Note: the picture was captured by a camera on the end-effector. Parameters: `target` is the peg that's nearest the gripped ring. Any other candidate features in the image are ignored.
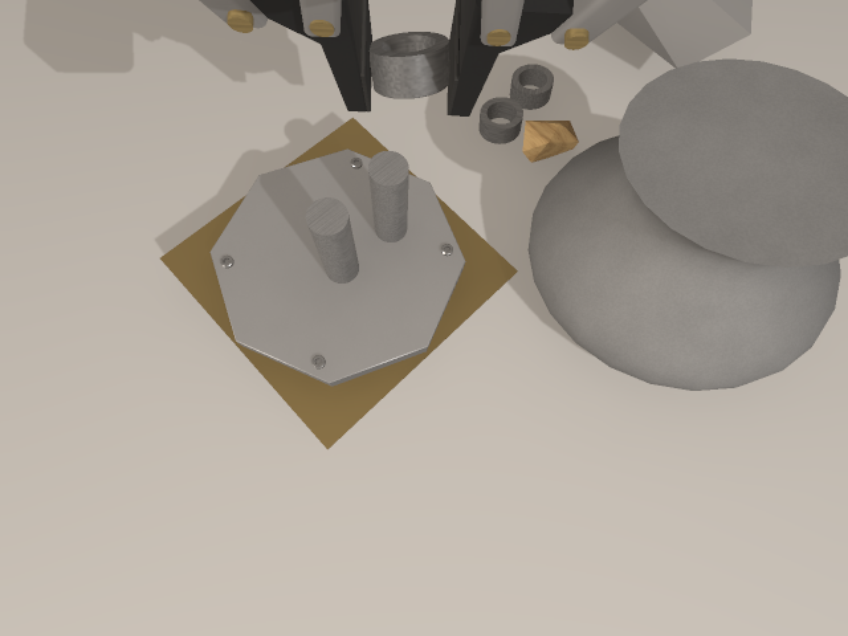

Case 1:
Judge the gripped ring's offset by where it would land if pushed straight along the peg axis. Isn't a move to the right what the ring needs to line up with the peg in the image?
No

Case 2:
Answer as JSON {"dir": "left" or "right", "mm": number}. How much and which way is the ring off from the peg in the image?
{"dir": "right", "mm": 7.1}

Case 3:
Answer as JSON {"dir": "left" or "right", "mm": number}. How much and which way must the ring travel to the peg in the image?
{"dir": "left", "mm": 7.1}

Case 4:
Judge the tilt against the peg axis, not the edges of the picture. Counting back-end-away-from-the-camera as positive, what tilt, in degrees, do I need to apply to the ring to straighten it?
-28 degrees

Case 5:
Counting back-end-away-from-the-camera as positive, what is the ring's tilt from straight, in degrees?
28 degrees

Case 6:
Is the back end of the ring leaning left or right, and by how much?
Left, 6°

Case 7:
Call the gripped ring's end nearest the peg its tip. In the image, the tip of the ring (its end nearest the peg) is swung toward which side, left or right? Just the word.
right

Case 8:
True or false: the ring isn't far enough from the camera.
False

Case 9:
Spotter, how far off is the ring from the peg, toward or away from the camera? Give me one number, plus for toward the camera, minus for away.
-3.4 mm

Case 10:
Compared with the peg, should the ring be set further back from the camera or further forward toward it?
Further forward
